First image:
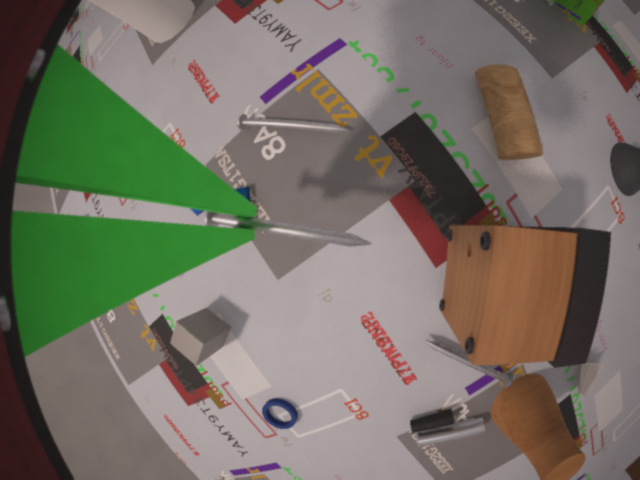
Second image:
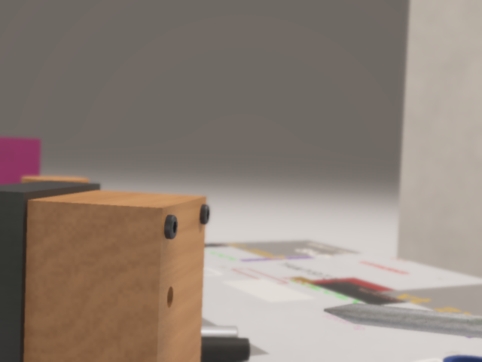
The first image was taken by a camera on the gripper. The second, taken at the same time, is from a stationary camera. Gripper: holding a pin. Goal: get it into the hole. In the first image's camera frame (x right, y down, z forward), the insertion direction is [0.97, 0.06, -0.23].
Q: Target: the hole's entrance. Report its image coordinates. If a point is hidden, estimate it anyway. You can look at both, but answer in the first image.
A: [469, 250]
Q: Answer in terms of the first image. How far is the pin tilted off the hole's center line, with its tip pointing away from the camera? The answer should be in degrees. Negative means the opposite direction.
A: 0.2
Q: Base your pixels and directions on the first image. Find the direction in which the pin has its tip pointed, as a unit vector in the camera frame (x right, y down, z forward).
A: [0.96, 0.16, -0.22]
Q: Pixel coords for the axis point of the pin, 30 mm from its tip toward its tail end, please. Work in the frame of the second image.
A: [440, 322]
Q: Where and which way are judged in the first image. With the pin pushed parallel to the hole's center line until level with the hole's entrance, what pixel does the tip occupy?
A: [469, 250]
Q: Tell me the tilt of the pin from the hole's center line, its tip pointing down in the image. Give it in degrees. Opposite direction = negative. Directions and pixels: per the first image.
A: 5.8
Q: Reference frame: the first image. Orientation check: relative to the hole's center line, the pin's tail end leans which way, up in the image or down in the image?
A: up
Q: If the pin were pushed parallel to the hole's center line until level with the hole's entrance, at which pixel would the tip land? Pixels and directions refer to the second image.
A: [170, 297]
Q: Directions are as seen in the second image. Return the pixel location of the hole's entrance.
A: [170, 297]
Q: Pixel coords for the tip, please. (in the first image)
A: [371, 243]
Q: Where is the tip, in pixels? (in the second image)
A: [323, 309]
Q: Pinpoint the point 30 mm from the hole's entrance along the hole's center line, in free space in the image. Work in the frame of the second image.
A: [277, 305]
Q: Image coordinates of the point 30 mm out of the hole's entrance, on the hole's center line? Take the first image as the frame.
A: [400, 245]
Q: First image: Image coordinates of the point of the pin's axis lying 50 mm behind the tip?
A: [261, 225]
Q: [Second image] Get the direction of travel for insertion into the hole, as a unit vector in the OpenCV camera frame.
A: [-0.98, -0.05, 0.18]
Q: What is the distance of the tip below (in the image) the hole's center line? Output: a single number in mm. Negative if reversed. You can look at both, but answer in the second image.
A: 0
